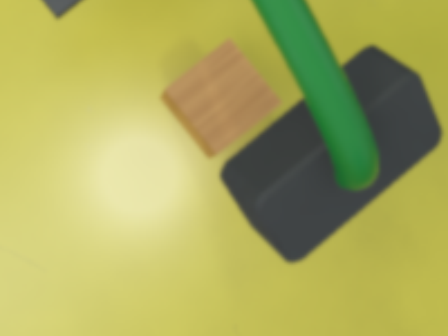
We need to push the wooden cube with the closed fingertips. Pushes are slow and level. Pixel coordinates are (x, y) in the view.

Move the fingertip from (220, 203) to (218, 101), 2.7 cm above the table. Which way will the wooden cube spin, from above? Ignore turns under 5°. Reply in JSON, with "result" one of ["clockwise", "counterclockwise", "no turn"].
{"result": "clockwise"}
